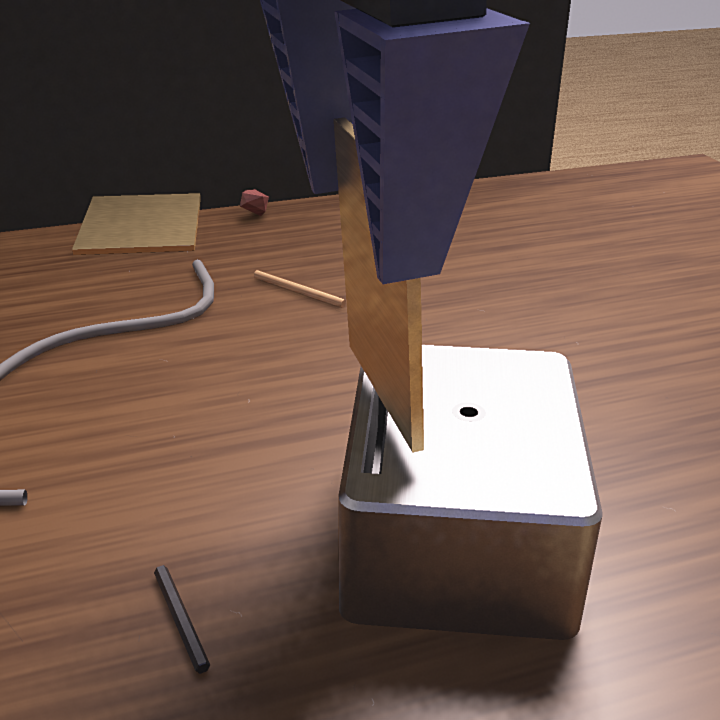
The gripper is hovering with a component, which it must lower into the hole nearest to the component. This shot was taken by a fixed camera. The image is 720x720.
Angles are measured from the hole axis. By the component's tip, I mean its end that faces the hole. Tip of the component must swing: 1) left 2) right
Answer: 1

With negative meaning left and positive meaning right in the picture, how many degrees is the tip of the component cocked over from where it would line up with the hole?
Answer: 4°

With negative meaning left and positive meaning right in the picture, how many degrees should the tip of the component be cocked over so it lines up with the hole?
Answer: -4°

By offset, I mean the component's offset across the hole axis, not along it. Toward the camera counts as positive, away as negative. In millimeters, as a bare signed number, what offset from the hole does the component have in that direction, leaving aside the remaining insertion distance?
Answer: 1.2

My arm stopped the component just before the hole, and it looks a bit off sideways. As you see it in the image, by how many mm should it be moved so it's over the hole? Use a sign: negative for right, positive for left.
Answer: +1.2 mm

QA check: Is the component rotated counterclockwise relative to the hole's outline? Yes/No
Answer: Yes
